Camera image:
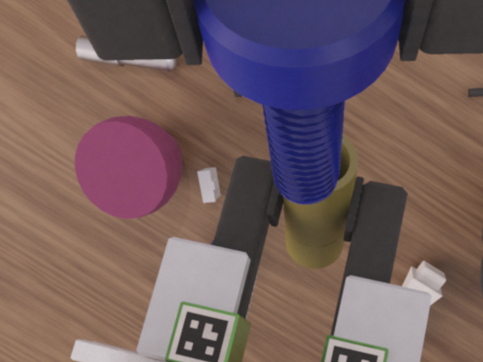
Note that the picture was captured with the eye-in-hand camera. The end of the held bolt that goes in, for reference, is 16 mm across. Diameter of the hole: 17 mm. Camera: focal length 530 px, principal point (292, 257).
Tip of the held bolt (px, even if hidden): (306, 176)
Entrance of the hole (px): (319, 159)
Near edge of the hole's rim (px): (318, 185)
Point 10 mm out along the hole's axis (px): (320, 138)
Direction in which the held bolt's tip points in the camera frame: [0.04, 0.34, 0.94]
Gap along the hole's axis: 15.0 mm
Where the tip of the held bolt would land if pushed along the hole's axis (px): (305, 206)
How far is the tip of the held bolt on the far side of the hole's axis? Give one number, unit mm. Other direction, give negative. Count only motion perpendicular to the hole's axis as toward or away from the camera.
-15.1
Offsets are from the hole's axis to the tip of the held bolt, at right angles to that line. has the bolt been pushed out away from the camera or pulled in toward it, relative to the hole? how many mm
pulled in toward the camera, 15.1 mm
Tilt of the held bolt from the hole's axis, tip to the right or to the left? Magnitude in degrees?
1 deg right
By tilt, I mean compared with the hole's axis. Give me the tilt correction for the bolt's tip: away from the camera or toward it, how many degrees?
Toward the camera, 3°
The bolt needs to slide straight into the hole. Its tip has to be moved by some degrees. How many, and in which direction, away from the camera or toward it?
3 degrees, toward the camera.
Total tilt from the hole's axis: 4 deg
